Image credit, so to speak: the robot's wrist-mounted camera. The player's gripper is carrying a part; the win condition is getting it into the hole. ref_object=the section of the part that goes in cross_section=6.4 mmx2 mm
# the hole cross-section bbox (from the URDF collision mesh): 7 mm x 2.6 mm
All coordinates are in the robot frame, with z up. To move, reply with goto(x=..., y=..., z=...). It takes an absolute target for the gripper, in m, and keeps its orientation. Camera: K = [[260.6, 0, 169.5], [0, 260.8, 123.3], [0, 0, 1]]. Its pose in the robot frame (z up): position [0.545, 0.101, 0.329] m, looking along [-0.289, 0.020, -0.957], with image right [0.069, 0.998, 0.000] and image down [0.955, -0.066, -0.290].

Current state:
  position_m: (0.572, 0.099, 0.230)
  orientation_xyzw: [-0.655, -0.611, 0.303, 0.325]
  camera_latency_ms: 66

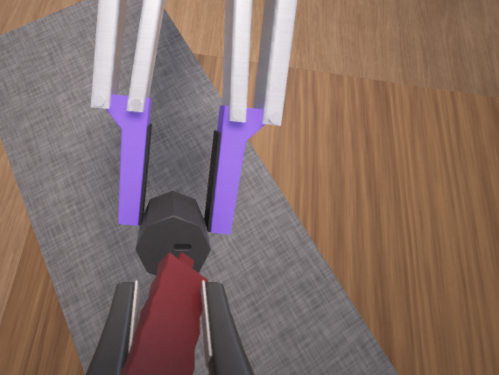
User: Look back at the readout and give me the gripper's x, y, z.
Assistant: (0.572, 0.099, 0.230)

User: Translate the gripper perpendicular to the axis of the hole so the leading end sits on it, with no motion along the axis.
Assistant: goto(x=0.571, y=0.098, z=0.231)
